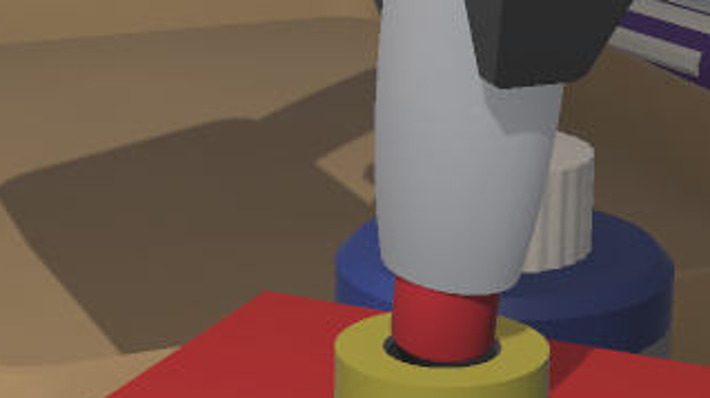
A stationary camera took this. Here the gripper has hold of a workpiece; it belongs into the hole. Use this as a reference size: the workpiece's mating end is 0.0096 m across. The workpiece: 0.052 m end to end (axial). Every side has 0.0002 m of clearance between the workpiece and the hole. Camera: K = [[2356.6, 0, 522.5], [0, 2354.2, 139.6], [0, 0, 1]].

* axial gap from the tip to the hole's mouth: 0.0010 m
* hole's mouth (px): (442, 346)
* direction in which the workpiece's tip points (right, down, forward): [-0.11, 0.89, 0.43]
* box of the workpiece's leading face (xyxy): [392, 311, 491, 362]
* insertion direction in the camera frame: [-0.03, 0.96, 0.28]
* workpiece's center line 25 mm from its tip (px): (468, 89)

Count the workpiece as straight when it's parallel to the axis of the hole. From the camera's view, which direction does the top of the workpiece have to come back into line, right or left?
Left
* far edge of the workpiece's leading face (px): (443, 311)
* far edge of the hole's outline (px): (442, 326)
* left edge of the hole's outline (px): (388, 345)
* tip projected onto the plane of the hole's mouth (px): (441, 346)
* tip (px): (442, 336)

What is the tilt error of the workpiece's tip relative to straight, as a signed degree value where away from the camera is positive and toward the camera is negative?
+10°

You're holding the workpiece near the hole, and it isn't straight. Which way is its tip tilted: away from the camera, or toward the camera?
away
